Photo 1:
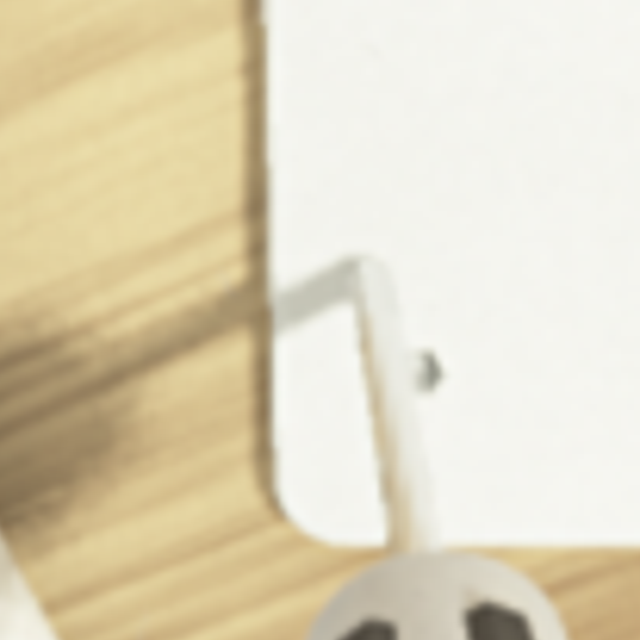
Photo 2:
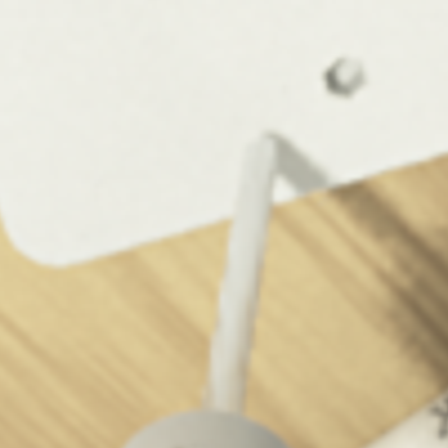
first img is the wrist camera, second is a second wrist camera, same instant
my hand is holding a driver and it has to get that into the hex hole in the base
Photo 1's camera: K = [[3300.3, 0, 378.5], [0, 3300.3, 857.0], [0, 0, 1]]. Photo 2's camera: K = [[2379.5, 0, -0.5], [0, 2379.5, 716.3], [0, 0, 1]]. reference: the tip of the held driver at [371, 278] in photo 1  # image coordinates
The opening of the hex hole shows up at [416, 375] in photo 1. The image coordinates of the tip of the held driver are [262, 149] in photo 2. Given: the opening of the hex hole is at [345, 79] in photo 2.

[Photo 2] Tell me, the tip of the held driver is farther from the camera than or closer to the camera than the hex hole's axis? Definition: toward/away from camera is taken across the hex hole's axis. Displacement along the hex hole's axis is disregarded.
farther
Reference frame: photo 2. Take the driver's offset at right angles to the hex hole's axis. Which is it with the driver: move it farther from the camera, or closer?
Move it closer to the camera, 3.2 mm.
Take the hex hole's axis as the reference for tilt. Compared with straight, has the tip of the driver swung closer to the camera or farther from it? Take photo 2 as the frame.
farther
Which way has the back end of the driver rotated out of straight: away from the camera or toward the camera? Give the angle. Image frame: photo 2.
Toward the camera, 3°
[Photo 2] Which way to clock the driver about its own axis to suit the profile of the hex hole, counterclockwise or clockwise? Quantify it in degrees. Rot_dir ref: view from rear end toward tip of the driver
Hard to tell from this view: somewhere between 5° clockwise and 27° counterclockwise. A closer look or another angle would help.
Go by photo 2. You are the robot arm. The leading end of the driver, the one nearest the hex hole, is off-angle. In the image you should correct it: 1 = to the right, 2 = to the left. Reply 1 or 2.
2
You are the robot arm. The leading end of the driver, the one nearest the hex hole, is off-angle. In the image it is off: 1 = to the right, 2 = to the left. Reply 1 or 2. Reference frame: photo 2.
1
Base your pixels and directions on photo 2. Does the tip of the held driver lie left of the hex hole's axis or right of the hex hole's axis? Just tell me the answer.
left
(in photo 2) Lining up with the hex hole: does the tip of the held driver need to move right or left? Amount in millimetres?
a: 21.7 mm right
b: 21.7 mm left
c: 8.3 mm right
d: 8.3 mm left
c
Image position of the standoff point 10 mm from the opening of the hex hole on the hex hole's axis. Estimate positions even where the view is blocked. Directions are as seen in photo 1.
[417, 451]
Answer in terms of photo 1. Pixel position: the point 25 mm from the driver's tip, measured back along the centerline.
[395, 424]
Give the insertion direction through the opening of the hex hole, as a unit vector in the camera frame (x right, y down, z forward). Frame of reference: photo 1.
[0.00, -0.61, 0.79]
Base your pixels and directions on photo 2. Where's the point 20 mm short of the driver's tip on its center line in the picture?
[246, 252]
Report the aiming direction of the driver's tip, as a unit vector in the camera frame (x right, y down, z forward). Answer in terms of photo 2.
[0.15, -0.60, 0.79]
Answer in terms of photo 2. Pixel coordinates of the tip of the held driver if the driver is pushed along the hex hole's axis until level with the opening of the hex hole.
[260, 139]
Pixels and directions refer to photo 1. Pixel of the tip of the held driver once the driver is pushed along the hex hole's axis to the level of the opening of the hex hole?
[371, 263]
